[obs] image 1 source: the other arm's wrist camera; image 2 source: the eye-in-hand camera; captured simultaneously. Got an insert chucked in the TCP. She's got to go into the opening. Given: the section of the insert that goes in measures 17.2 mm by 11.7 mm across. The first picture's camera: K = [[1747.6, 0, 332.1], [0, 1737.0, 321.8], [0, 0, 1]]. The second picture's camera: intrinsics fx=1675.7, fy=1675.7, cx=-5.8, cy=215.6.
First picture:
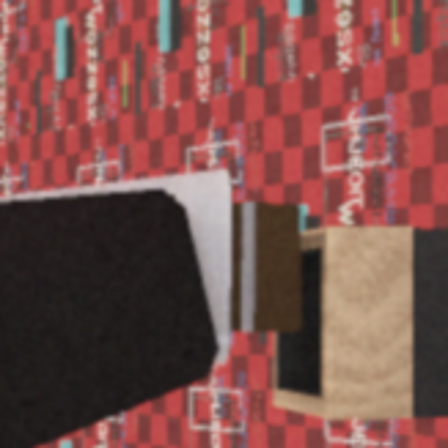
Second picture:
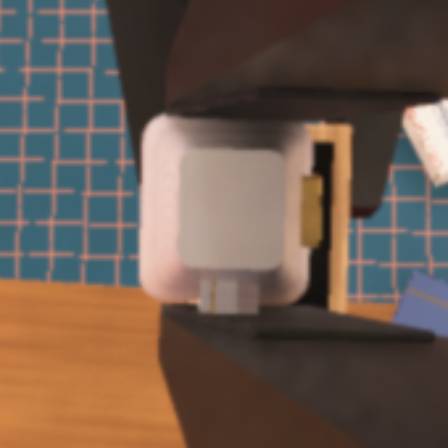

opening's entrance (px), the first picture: (298, 322)
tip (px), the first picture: (281, 270)
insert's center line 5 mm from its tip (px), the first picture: (229, 269)
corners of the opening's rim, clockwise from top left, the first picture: (276, 253), (323, 246), (323, 398), (276, 389)
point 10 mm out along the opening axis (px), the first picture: (196, 322)
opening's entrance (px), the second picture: (268, 227)
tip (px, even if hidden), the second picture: (223, 209)
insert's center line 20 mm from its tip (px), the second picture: (227, 209)
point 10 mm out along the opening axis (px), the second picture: (273, 228)
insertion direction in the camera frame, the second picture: [0.11, 0.00, 0.99]
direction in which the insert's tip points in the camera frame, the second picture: [0.12, 0.00, 0.99]
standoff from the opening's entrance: 2.2 mm
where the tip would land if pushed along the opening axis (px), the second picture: (223, 209)
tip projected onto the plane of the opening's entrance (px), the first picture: (303, 270)

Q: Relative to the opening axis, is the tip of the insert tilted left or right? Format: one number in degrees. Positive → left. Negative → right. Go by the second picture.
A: 0

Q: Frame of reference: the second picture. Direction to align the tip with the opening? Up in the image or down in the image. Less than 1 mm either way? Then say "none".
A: down

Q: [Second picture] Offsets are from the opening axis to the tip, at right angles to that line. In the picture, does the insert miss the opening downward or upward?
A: It misses upward in the picture.

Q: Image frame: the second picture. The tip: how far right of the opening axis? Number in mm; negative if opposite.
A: -4.9

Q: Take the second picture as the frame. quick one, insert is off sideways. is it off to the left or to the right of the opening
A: to the left
